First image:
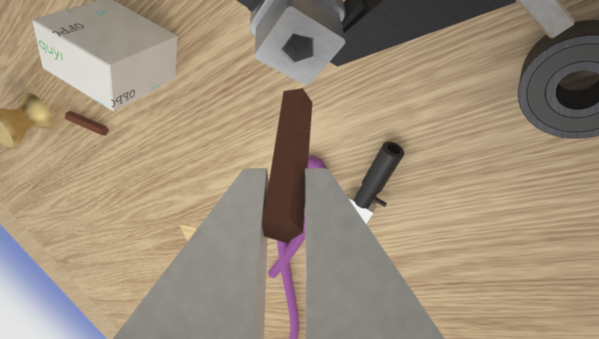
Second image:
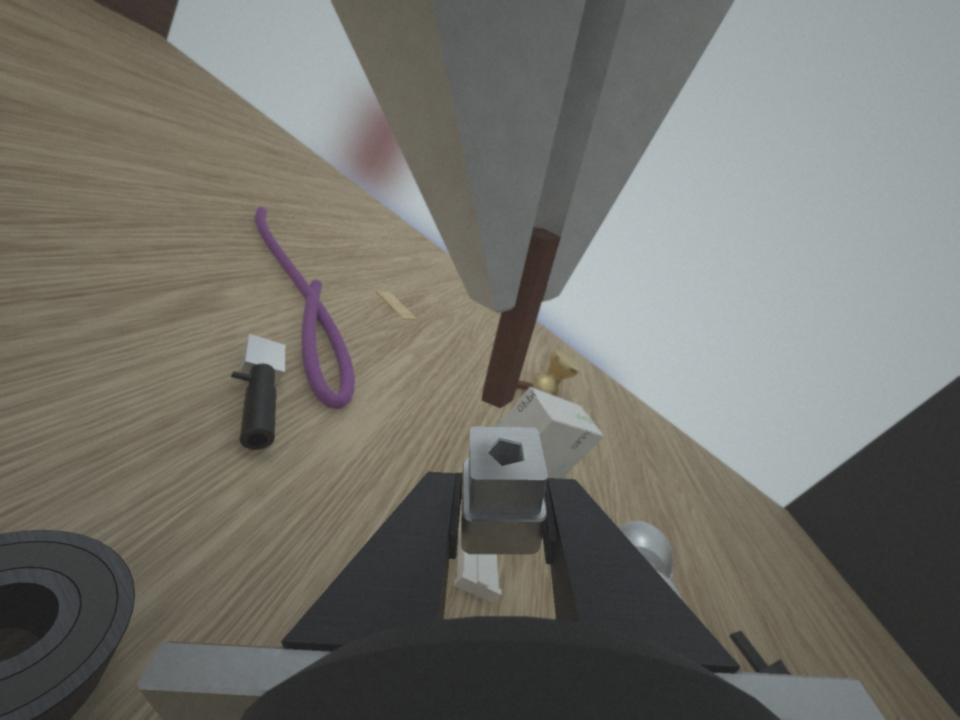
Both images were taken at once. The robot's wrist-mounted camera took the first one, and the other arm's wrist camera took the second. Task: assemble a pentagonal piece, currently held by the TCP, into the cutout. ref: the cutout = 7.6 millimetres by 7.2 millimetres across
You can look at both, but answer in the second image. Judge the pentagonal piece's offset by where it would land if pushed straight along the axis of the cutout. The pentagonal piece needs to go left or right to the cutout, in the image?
Right
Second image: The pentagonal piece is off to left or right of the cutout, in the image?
Left
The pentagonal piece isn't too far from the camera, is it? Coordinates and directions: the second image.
Yes, it is.
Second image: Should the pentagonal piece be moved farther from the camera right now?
No
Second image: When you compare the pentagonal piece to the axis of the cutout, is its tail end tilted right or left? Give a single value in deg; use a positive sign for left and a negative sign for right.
-8
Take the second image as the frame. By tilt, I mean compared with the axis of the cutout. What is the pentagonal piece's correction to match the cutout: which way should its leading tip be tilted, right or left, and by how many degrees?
Right, 8 degrees
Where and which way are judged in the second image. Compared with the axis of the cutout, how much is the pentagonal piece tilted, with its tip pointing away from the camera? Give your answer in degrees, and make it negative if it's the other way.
-1
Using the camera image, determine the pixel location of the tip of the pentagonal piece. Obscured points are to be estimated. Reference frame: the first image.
(296, 100)
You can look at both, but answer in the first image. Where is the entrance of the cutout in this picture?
(299, 49)
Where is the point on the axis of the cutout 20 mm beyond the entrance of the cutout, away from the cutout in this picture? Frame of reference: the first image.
(304, 108)
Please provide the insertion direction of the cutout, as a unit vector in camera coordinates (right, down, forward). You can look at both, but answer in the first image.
[-0.05, -0.78, 0.62]
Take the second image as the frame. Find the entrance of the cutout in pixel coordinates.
(506, 451)
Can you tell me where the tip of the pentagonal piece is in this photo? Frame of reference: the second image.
(495, 397)
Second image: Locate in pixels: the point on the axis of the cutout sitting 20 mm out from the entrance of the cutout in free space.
(515, 376)
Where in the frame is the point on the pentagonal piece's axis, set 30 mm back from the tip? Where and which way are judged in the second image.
(530, 265)
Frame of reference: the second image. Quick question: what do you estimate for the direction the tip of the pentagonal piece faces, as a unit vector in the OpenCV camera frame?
[-0.18, 0.82, 0.54]
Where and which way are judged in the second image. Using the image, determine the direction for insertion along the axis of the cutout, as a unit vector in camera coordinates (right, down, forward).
[-0.04, 0.84, 0.55]
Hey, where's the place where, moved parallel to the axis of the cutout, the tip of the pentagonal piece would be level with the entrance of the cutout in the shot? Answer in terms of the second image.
(492, 431)
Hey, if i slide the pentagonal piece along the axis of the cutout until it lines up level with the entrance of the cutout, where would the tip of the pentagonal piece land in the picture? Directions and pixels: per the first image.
(294, 72)
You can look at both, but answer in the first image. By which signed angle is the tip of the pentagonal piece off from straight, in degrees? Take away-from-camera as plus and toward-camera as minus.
+5°
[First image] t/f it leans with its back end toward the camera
true
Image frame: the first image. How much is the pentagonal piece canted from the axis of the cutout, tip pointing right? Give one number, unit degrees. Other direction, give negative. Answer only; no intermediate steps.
6
